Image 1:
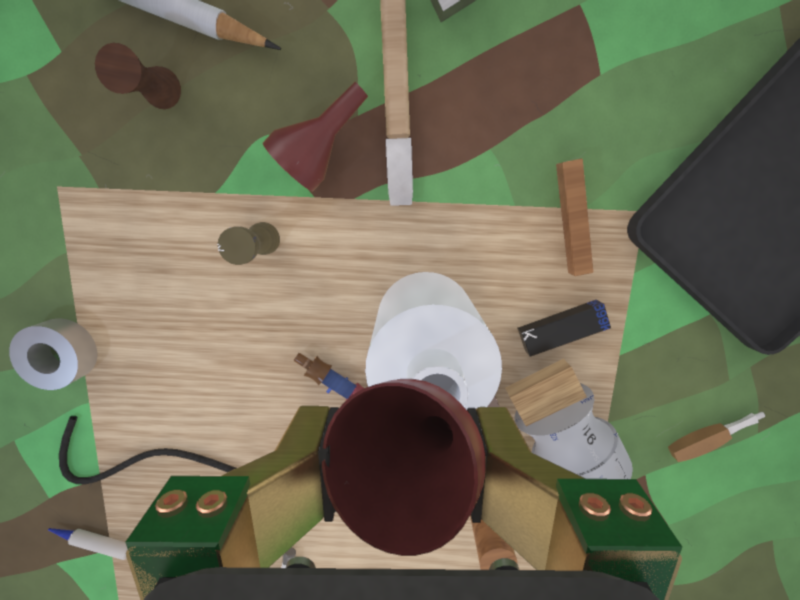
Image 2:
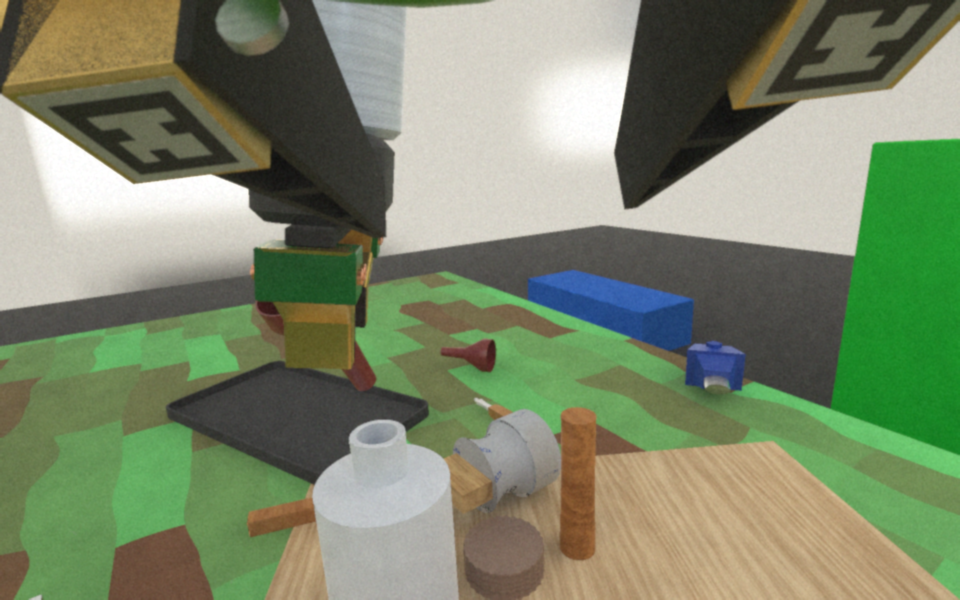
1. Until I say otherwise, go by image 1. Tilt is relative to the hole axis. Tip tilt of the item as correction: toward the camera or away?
As correction, the tip should be tilted 22° toward the camera.
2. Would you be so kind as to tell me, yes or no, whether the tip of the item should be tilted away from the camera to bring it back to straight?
No
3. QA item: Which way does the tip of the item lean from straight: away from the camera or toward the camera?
The tip leans 22° away from the camera.
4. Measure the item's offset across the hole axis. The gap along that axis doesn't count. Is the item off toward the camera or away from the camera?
toward the camera
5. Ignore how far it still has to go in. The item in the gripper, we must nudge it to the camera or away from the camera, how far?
Away from the camera, 2.1 mm.
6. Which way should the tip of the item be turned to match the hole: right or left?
Left
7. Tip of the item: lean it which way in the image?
Left
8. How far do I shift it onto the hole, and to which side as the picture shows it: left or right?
5.5 mm to the left
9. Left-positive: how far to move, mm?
5.5 mm
